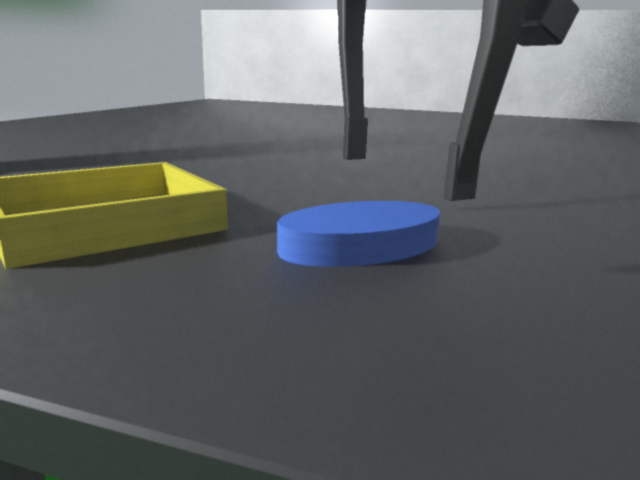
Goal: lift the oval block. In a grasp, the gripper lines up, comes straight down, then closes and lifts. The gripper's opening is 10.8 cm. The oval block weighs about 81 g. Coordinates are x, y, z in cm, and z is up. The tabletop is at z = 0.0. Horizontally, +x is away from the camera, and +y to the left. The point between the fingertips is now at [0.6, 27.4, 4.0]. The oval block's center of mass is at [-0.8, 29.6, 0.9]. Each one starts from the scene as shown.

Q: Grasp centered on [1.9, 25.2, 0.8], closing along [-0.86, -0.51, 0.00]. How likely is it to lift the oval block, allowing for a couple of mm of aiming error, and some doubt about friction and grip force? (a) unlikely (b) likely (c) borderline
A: c

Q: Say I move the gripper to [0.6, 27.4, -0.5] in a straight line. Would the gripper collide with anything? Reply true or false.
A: true

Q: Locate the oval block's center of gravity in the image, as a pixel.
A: [361, 230]

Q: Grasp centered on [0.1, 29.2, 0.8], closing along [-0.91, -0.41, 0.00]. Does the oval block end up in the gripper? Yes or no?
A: Yes

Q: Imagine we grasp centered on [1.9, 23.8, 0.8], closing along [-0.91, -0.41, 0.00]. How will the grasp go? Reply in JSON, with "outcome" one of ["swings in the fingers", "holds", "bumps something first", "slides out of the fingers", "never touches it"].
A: {"outcome": "never touches it"}

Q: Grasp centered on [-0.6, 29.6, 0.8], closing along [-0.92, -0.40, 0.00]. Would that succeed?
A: Yes

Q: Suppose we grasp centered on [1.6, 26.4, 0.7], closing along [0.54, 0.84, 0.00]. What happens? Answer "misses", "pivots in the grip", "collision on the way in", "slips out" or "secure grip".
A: slips out

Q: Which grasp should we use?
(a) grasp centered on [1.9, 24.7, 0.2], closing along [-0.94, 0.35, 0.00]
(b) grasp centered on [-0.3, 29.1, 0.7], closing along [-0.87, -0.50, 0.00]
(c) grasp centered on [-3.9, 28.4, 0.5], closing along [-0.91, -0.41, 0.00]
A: (b)

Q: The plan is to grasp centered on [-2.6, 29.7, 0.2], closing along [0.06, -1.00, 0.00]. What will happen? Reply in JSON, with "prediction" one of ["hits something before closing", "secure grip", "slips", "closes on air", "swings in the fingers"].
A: {"prediction": "slips"}

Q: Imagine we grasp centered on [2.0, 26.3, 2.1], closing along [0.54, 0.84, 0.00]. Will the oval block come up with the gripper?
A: No

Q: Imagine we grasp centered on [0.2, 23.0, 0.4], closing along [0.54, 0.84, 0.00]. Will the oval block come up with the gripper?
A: No

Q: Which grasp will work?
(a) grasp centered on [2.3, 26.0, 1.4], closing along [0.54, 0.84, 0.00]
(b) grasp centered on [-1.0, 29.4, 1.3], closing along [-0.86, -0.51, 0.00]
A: (b)

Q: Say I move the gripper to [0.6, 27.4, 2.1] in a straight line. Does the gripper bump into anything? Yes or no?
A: No

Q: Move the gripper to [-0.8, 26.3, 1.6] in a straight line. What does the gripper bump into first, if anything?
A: Nothing
